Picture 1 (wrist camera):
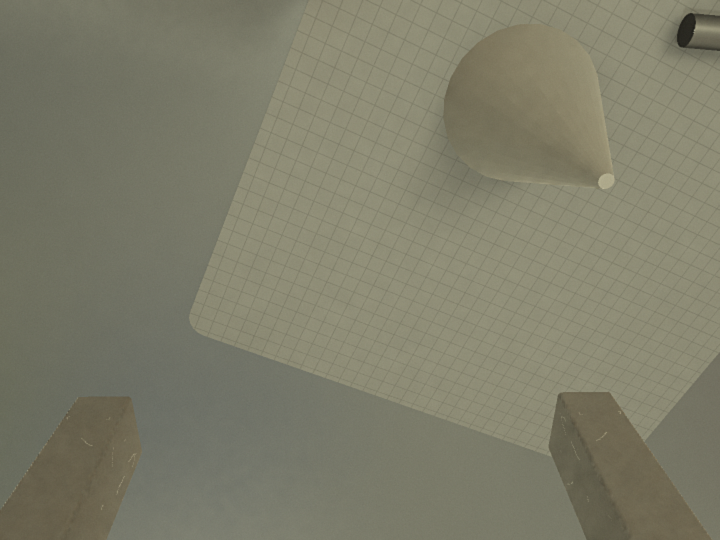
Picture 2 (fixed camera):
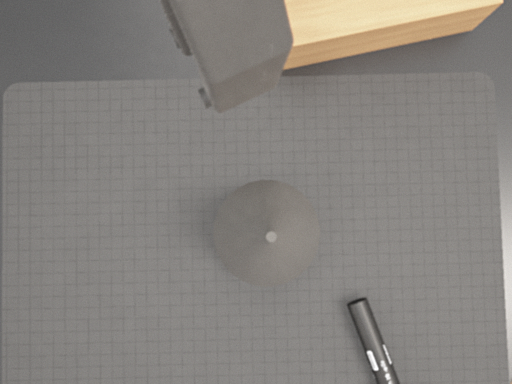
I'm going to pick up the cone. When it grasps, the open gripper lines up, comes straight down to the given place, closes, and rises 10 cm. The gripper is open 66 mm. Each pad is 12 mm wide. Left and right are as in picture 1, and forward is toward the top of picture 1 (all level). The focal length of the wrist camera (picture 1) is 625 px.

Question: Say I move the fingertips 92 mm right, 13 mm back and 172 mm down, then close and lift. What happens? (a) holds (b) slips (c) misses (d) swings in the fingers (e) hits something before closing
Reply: a

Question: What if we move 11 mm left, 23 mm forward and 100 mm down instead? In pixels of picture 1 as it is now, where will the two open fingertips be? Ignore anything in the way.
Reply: [189, 125] and [421, 125]

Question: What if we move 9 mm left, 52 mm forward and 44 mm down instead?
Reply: [112, 41] and [472, 42]
